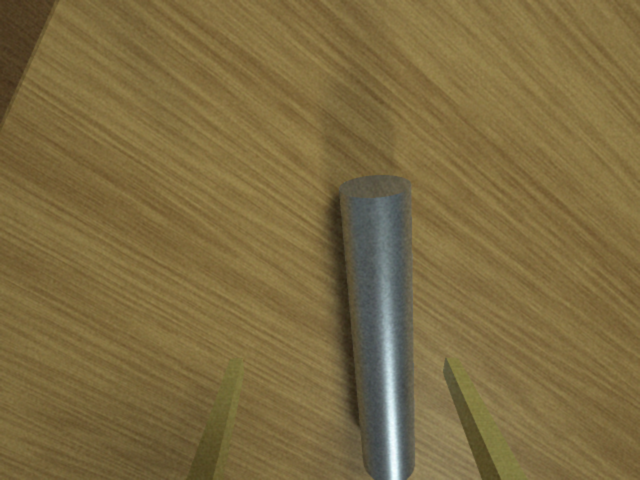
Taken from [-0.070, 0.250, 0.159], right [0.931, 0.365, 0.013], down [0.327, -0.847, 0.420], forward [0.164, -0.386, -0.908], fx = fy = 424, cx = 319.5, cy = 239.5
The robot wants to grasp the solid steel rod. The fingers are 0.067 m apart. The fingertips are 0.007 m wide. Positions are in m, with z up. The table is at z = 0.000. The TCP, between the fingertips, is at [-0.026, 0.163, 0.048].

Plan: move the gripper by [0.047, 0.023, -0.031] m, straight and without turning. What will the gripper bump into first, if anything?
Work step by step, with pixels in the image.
Path of the gripper's tip: [344, 364] to [469, 300]
Height above the table: 0.048 m to 0.016 m
After 0.049 m, a finger hits the solid steel rod at [361, 305].
Answer: The solid steel rod
